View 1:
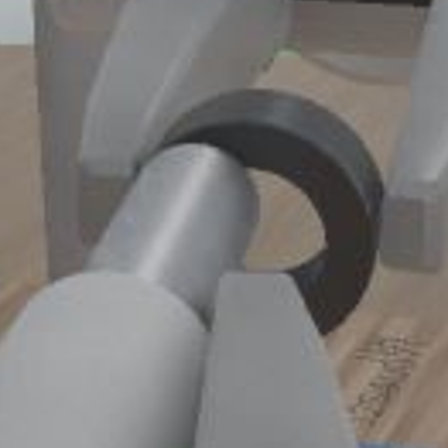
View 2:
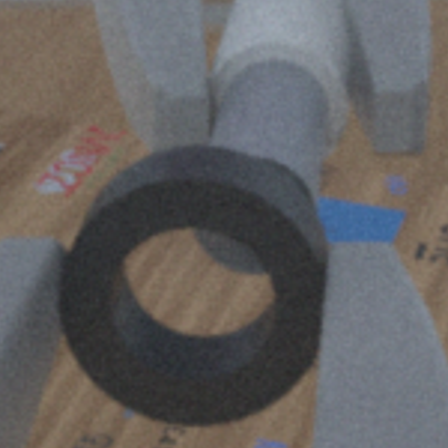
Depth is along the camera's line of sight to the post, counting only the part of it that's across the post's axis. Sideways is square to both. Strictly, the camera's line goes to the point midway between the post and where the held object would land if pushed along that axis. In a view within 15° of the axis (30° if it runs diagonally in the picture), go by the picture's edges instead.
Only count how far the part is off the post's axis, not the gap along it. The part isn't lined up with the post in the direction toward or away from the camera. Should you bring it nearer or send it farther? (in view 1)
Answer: Nearer

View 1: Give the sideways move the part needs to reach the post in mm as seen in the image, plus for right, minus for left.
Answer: -7 mm

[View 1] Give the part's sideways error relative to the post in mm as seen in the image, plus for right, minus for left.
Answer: +7 mm

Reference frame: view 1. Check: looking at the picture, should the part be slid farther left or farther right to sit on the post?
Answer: Farther left
